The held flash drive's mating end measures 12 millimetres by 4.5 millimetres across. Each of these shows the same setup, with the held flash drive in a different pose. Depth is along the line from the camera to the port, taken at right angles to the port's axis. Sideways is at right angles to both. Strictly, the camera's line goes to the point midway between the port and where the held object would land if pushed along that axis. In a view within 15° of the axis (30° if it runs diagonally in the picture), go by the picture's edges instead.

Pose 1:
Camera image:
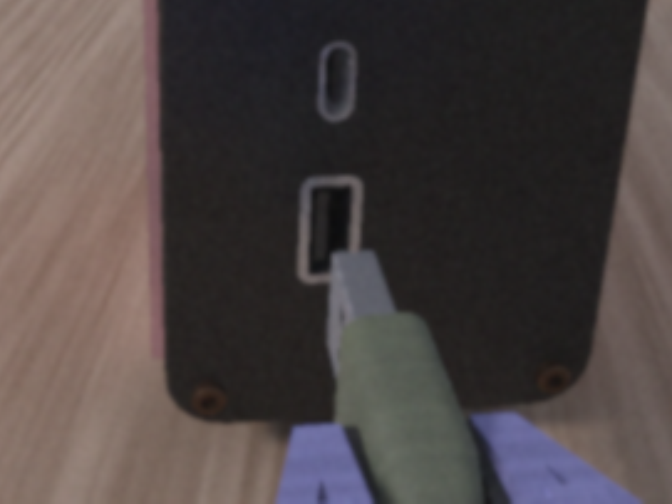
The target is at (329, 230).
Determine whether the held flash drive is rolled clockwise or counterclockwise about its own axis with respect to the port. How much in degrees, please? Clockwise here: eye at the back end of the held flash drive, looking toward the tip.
0.0°

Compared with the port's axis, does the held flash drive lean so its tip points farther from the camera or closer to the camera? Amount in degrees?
0.0°

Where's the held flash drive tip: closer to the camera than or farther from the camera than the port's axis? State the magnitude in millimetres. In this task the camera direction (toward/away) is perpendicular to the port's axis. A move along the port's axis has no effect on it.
0 mm

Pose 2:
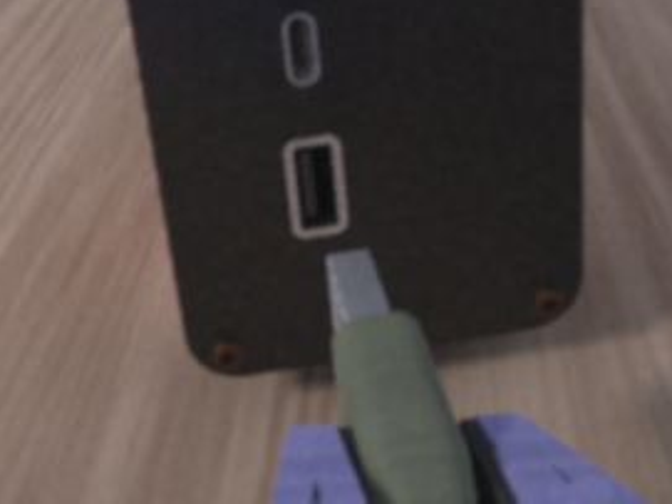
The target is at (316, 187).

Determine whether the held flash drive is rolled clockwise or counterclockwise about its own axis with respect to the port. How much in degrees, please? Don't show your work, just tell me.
0.0°

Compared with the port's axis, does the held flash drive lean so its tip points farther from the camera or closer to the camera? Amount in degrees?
0.0°

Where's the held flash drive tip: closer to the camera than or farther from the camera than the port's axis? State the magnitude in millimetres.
0 mm

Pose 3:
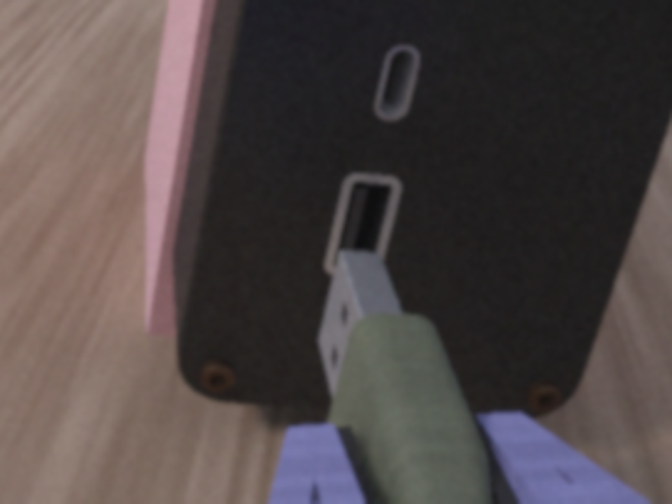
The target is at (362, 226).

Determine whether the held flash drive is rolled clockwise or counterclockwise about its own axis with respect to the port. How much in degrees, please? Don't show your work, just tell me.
Counterclockwise, 0.1°

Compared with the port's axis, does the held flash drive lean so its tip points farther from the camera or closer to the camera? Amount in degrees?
0.0°

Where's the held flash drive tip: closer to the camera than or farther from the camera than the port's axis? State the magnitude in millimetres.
Closer, 3 mm

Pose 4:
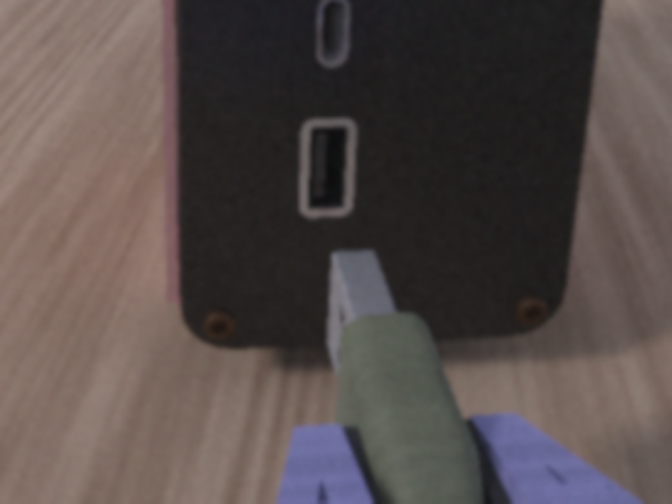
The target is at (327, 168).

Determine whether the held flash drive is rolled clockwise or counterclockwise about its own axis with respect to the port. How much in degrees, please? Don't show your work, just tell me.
0.0°

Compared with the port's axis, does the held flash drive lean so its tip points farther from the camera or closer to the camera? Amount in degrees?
Closer, 1.8°

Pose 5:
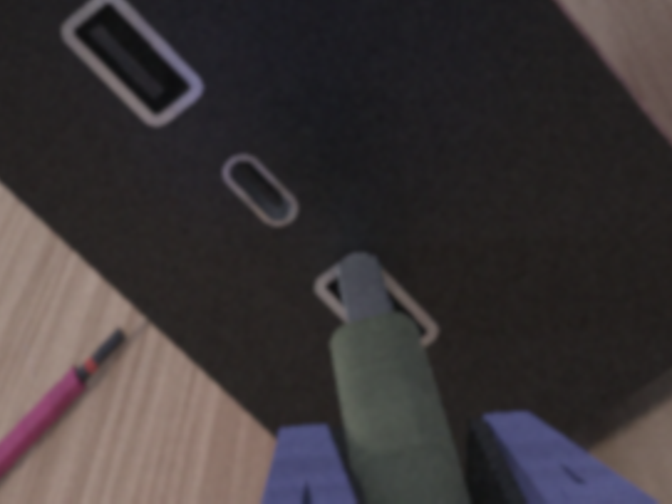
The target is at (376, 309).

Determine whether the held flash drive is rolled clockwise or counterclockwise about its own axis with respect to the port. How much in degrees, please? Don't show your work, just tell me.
Clockwise, 24.2°

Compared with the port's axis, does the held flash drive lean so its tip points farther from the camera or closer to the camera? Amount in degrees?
Farther, 1.6°

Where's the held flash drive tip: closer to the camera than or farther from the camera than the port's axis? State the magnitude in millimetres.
Closer, 2 mm

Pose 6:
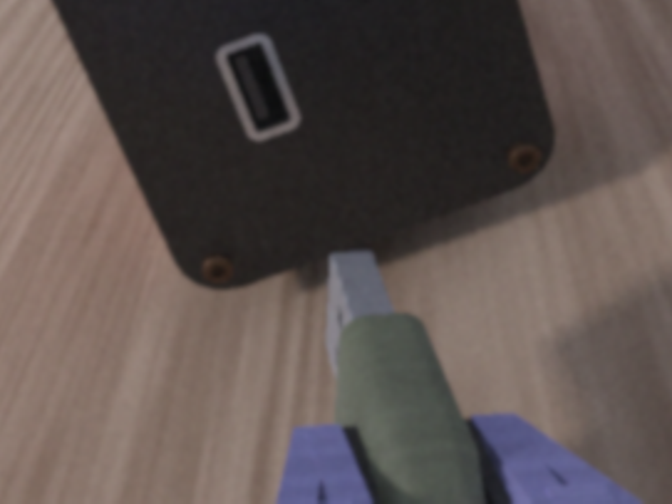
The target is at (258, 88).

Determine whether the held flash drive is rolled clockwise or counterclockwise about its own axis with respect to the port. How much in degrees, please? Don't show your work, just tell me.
Clockwise, 20.4°

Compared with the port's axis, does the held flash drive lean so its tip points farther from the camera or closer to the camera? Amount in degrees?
Farther, 0.1°

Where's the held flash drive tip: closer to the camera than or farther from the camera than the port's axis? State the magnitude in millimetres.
Farther, 13 mm

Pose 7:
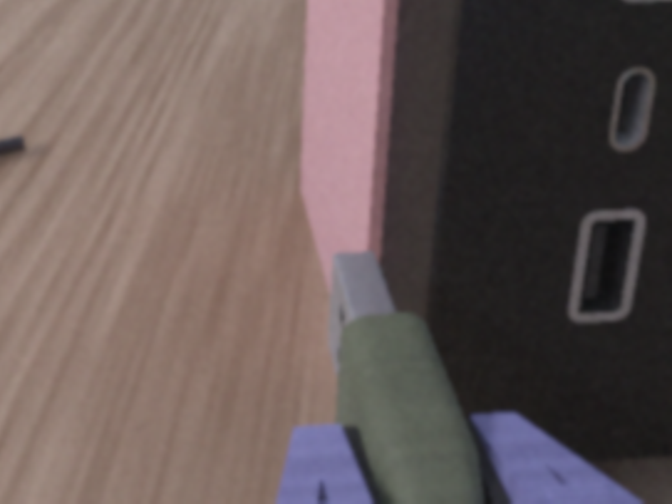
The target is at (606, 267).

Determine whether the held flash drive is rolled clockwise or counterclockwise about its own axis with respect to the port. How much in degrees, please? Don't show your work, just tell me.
0.0°

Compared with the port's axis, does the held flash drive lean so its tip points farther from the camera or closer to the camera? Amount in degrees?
0.0°

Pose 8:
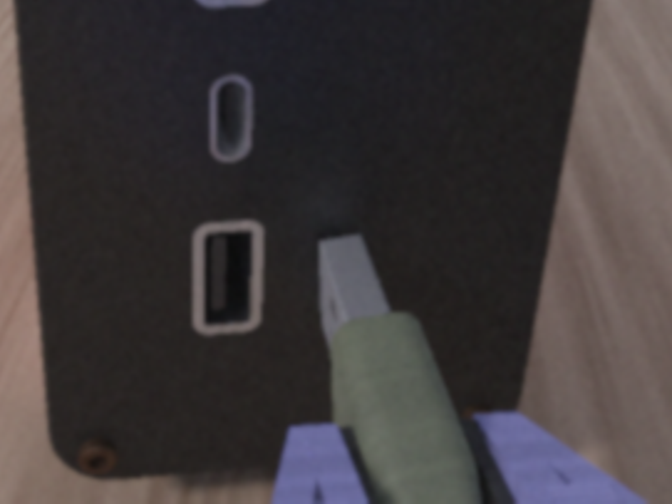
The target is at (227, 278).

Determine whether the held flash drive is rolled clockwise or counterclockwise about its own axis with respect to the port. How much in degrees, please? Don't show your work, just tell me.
Counterclockwise, 5.4°

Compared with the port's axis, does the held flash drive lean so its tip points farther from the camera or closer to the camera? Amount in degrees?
Closer, 3.9°

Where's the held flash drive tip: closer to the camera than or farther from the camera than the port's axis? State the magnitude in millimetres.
Farther, 3 mm
